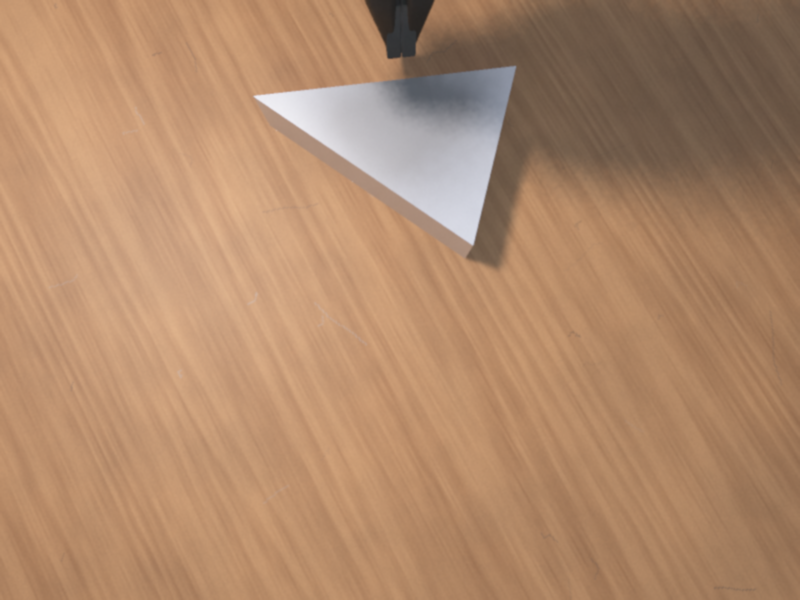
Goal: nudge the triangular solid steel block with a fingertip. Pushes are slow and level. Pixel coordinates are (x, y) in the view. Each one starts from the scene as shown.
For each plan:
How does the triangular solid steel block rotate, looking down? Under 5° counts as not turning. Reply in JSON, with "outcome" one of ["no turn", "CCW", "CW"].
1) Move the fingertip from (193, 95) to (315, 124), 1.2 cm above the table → {"outcome": "no turn"}
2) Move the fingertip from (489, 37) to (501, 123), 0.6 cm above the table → {"outcome": "CW"}
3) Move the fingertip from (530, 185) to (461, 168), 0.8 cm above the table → {"outcome": "no turn"}
